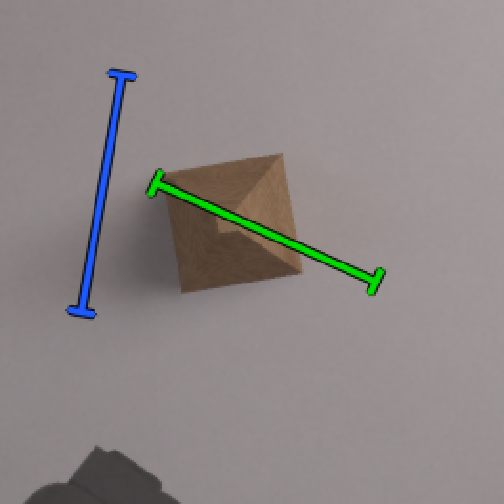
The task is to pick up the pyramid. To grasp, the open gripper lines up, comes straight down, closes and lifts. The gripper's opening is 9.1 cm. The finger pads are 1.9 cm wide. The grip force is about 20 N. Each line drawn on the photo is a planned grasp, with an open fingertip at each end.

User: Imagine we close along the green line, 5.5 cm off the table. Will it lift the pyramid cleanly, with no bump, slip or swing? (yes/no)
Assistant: yes
